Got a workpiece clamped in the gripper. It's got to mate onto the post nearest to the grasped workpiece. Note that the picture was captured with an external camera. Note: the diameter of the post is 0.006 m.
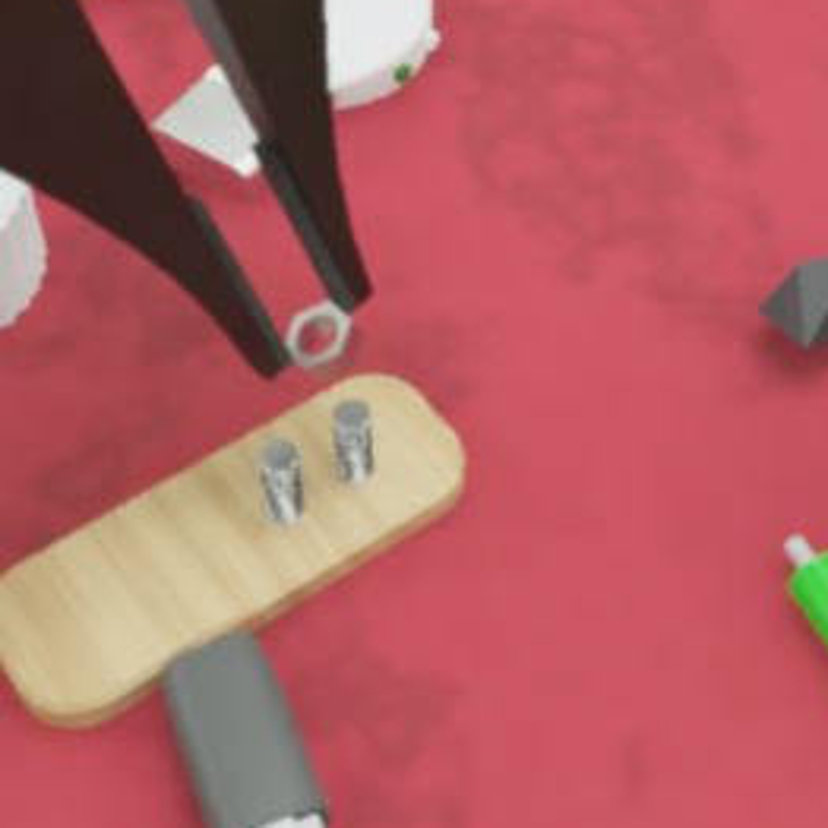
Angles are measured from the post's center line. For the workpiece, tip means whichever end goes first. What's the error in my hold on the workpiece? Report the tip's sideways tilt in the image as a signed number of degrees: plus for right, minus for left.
24.8°
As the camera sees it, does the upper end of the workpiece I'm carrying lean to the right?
No
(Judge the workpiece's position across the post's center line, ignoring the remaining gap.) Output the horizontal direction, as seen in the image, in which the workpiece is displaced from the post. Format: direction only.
left
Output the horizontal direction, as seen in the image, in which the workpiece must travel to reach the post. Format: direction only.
right
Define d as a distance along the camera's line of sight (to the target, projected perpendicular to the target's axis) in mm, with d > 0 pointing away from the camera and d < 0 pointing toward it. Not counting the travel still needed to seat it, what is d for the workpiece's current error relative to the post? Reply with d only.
3.4
